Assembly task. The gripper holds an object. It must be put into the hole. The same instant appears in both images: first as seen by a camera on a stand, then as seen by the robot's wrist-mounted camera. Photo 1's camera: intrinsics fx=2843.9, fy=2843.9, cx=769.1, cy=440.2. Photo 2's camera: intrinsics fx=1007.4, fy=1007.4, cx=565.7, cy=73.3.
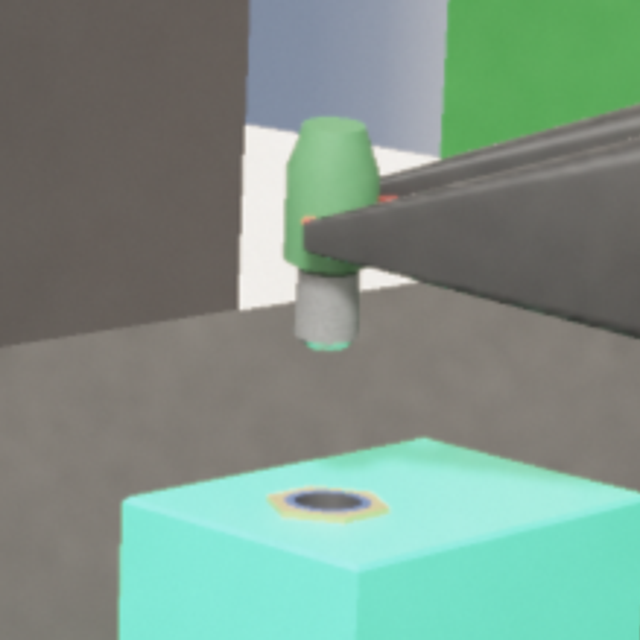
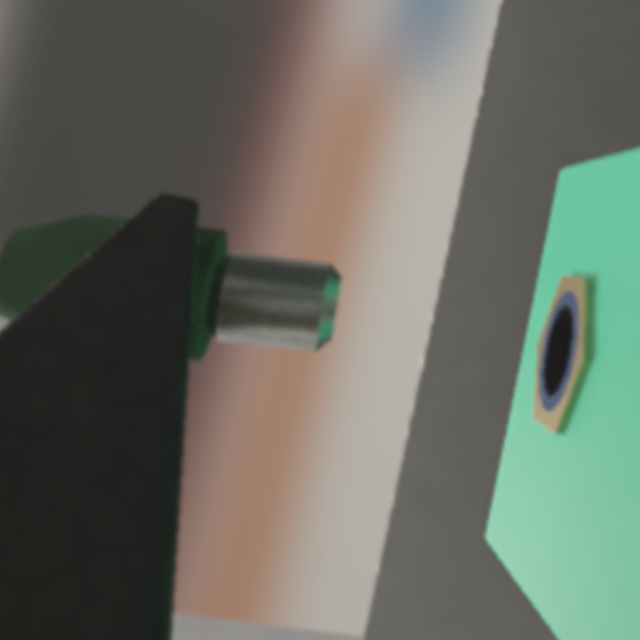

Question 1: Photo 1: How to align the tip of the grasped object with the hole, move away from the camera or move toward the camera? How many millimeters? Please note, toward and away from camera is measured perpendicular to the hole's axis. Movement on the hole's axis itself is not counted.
Away, 2 mm
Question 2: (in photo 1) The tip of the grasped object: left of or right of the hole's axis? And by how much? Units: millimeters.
Left, 1 mm
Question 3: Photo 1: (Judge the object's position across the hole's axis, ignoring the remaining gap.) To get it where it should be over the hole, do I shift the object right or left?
right
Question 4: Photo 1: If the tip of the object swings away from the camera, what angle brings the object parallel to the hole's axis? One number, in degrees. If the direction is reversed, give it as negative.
-7
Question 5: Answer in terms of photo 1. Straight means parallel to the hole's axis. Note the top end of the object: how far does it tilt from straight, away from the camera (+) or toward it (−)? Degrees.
-7°
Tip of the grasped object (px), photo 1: (326, 342)
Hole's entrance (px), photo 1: (328, 501)
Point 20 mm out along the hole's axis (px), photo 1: (333, 380)
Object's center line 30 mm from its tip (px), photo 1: (333, 160)
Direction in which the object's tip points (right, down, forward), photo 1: [-0.09, 0.94, 0.34]
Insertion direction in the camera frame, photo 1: [-0.08, 0.97, 0.22]
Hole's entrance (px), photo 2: (558, 350)
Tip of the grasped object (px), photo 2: (337, 308)
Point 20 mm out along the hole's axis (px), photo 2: (395, 318)
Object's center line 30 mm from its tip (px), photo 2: (65, 277)
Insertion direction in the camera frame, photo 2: [0.94, 0.25, 0.23]
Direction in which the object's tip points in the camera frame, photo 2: [0.98, 0.15, 0.16]
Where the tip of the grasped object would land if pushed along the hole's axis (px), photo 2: (552, 350)
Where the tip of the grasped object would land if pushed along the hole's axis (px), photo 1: (319, 503)
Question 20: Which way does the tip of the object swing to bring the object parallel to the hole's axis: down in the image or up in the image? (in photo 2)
Down
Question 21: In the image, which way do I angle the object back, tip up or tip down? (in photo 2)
Tip down
